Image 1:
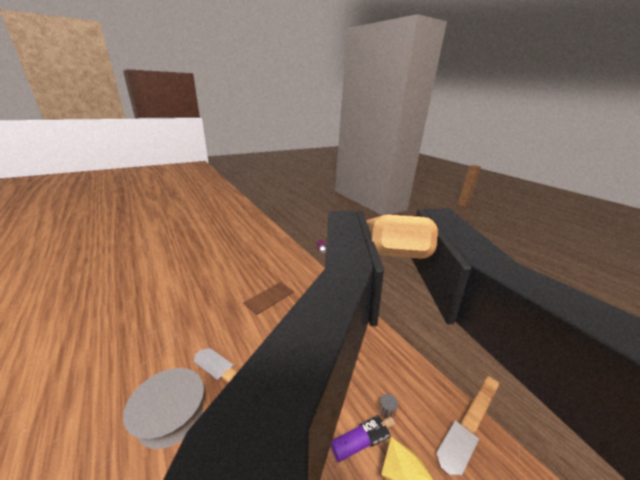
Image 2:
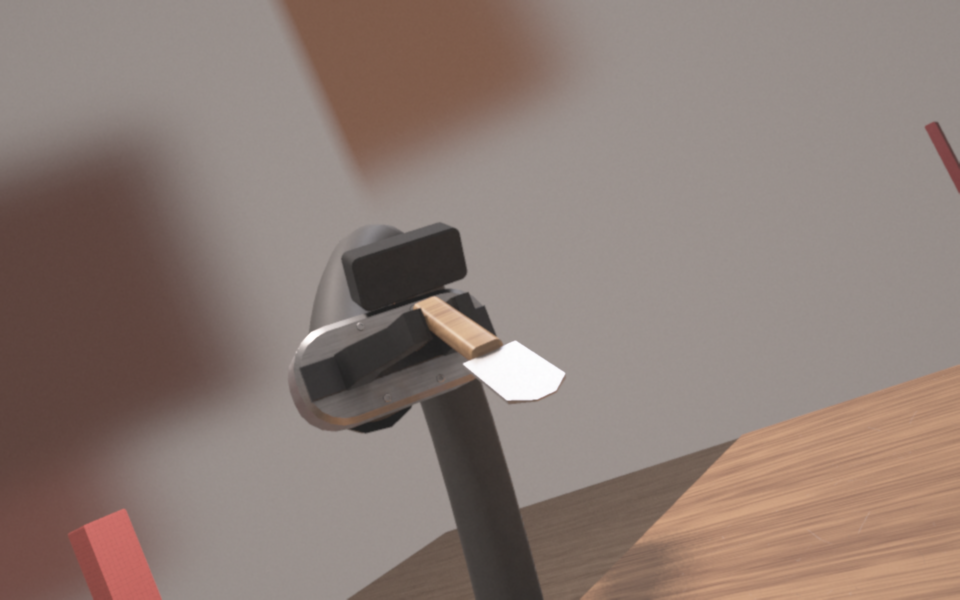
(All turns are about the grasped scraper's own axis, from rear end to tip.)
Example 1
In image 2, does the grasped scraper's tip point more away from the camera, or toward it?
toward
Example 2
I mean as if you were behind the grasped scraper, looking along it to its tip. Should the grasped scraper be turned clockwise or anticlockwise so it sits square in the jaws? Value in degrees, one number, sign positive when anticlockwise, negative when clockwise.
5.6
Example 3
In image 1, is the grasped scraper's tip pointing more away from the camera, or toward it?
away
